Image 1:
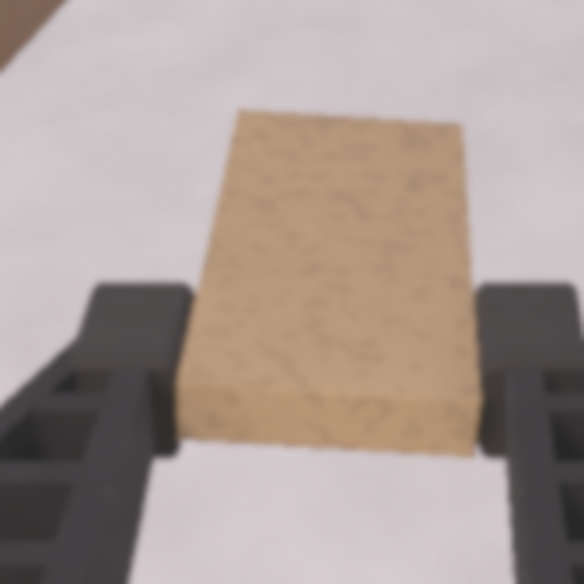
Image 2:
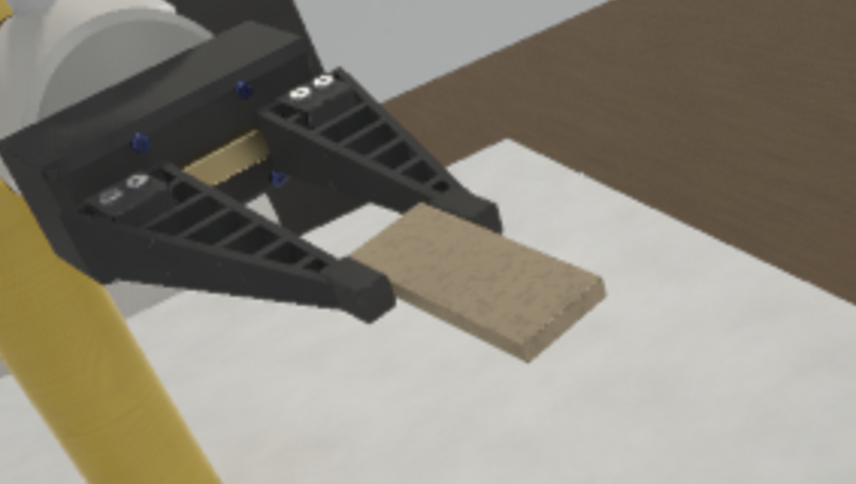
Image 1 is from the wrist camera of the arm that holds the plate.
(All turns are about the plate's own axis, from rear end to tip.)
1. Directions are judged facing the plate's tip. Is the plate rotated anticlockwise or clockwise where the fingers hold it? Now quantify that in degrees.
4 degrees anticlockwise
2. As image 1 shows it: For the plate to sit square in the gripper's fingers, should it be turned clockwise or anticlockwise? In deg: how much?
4 degrees anticlockwise
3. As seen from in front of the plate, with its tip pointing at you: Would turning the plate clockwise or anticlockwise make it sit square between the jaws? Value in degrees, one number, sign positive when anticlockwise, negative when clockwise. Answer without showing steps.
-4
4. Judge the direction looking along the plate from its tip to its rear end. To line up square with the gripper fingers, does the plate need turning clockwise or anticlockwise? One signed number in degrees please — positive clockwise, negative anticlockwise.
4
